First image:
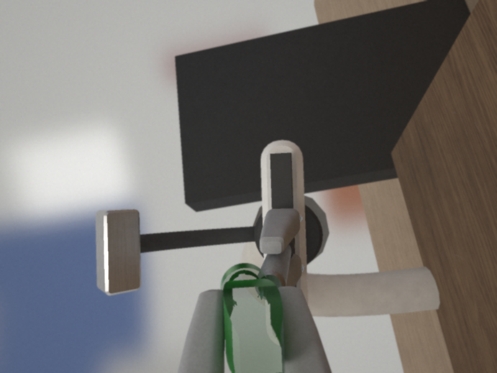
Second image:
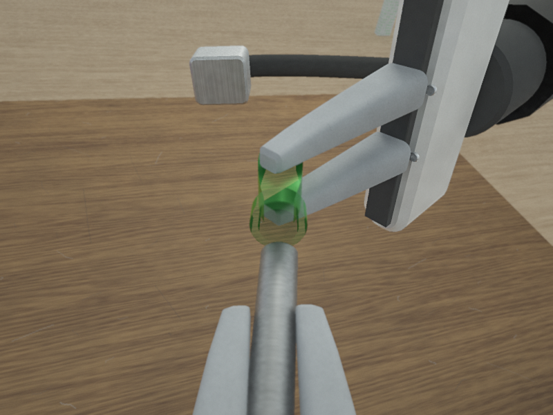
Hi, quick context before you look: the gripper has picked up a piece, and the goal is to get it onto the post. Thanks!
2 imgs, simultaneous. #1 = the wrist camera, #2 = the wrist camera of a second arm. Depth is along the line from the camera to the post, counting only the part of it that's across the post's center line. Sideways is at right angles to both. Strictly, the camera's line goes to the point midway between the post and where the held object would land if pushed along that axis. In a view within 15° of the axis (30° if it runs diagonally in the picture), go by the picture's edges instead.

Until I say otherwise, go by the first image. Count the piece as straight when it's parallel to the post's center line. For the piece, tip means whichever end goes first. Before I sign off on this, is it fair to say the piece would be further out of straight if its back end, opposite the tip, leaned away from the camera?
No

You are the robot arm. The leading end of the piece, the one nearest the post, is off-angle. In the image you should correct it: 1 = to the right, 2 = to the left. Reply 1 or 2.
1

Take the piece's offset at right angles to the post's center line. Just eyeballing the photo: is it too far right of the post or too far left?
It's too far left.

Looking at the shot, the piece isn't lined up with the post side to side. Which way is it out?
Left

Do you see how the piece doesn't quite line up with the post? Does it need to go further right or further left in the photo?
It needs to go further right.
